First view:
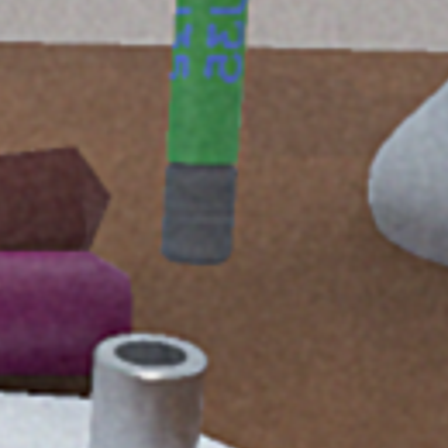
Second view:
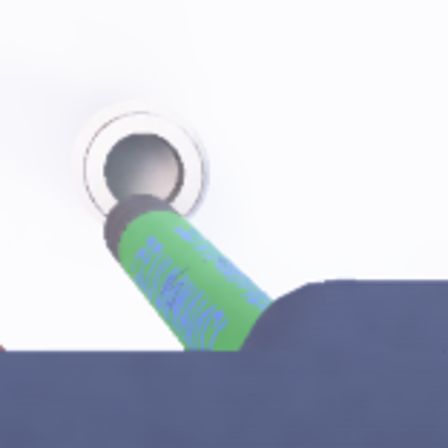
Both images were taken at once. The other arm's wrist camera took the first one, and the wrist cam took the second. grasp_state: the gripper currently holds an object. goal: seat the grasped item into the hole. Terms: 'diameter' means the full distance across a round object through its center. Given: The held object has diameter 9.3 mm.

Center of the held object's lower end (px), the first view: [195, 261]
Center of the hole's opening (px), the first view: [150, 353]
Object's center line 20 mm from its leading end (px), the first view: [204, 113]
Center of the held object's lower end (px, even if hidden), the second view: [141, 231]
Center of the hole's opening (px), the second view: [144, 172]
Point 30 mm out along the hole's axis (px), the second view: [149, 176]
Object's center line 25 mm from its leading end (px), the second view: [178, 271]
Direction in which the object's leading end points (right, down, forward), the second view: [-0.35, -0.33, 0.88]
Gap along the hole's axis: 12.3 mm
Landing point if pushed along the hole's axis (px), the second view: [139, 226]
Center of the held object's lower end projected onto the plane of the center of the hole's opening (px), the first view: [187, 344]

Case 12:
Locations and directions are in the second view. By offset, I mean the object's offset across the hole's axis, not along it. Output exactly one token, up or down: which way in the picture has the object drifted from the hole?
down

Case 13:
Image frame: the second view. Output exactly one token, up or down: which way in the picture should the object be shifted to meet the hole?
up

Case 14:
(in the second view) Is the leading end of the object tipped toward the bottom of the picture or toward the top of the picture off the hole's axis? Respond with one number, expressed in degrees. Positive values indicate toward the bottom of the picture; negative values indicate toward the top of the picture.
-7

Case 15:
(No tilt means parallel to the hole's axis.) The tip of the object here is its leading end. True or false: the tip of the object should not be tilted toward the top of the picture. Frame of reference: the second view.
True

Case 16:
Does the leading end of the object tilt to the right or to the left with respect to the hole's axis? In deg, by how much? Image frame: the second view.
8 degrees left

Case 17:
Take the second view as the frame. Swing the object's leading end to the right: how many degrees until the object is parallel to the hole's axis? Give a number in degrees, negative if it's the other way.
8
